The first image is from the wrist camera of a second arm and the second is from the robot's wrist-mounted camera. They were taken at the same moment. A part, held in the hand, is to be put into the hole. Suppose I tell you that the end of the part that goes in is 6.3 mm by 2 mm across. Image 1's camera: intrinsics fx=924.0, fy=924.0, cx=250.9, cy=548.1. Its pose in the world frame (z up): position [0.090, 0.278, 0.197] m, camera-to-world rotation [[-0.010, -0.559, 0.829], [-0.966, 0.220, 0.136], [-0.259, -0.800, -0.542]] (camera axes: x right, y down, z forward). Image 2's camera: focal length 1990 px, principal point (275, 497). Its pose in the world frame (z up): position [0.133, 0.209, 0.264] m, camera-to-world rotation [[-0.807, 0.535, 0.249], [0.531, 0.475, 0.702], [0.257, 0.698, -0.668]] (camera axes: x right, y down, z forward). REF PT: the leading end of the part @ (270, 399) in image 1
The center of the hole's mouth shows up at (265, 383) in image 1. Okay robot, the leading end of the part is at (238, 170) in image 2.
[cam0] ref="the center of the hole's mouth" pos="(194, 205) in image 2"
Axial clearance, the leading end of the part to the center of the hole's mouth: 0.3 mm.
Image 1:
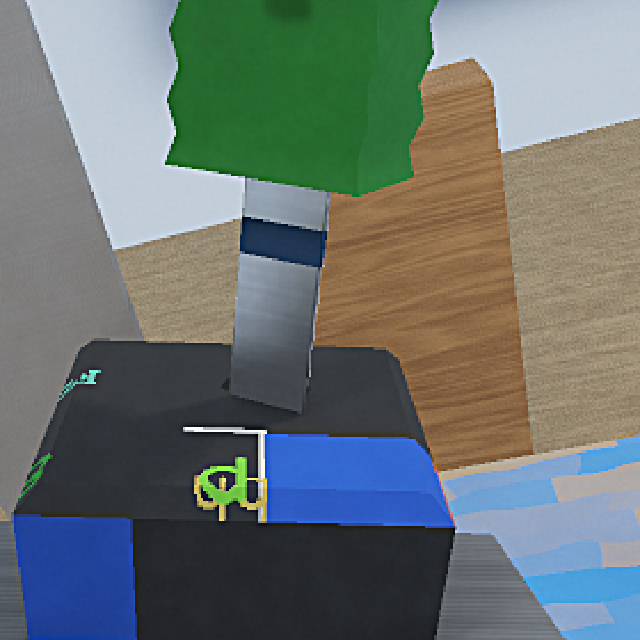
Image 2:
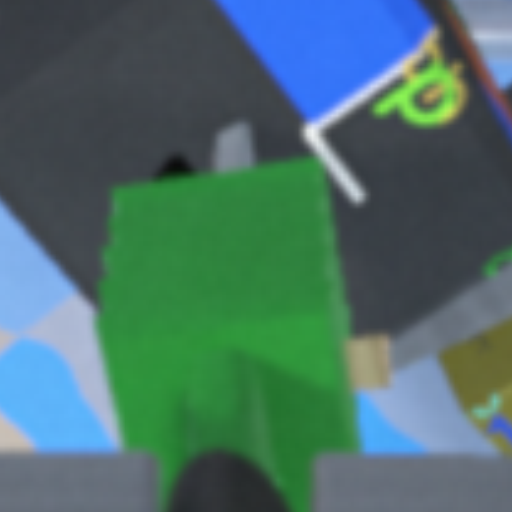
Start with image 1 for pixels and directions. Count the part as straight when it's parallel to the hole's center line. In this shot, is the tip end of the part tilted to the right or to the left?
It's tilted to the left.
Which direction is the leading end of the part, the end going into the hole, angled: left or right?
left
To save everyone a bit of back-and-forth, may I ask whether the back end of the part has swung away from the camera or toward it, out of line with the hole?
Away
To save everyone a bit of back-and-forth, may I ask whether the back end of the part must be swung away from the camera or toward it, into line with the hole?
Toward
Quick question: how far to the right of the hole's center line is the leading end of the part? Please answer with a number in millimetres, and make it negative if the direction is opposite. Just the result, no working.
+0.4
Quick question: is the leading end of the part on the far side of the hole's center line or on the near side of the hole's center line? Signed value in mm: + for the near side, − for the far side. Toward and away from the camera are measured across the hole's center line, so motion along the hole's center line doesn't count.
+3.6
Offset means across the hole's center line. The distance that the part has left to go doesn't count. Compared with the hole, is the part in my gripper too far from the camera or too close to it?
It's too close to the camera.
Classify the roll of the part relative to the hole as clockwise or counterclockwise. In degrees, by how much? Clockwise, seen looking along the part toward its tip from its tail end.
clockwise, 26°
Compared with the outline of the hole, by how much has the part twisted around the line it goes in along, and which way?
Clockwise, 26°.
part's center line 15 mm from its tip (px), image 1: (291, 191)
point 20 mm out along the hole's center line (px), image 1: (277, 107)
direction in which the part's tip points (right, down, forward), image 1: [-0.09, 0.86, 0.51]
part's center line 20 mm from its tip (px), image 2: (237, 317)
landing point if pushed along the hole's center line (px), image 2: (238, 169)
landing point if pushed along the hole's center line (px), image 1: (270, 402)
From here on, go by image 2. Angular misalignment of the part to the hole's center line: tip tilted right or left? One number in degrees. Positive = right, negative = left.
+4
